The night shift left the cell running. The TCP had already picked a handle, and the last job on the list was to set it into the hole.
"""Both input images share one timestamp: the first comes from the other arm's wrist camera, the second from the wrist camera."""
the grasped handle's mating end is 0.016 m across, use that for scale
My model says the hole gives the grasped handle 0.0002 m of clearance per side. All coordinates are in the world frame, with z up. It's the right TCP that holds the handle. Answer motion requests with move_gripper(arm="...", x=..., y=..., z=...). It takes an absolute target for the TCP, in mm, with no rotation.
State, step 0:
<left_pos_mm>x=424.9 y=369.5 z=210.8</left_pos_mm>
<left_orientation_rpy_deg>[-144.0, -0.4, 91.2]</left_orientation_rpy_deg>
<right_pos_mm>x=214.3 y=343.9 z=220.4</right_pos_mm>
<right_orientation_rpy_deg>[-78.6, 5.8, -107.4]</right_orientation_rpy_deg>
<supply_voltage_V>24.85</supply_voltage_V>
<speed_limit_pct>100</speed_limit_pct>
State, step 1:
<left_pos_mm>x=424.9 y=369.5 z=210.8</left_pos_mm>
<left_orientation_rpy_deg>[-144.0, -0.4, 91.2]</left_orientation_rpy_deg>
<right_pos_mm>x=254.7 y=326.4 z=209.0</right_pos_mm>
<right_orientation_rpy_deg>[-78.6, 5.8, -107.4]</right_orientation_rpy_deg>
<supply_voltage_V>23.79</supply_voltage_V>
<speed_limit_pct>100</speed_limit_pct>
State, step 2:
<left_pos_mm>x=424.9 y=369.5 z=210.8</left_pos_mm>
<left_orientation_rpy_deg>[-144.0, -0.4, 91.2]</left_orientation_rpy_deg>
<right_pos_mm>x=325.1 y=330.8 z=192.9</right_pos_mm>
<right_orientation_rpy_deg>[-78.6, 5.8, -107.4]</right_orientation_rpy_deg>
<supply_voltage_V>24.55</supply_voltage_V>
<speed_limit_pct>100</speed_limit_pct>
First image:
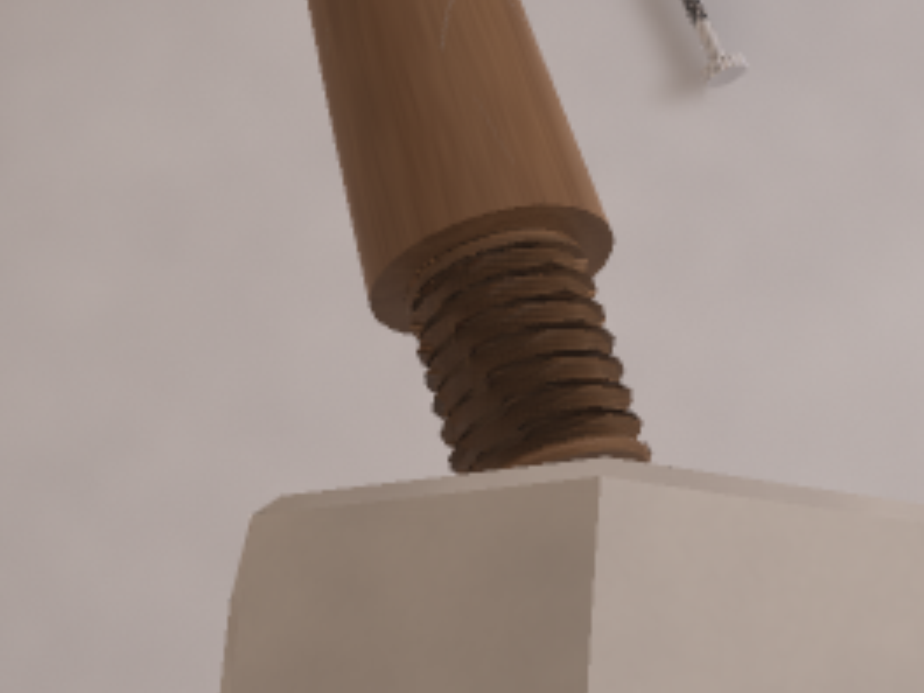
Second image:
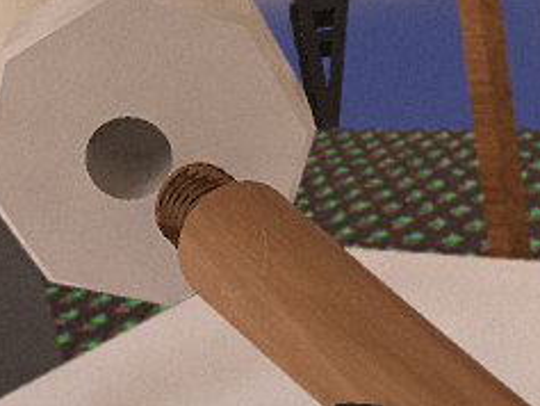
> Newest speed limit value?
100%
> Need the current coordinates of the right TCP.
x=325.1 y=330.8 z=192.9
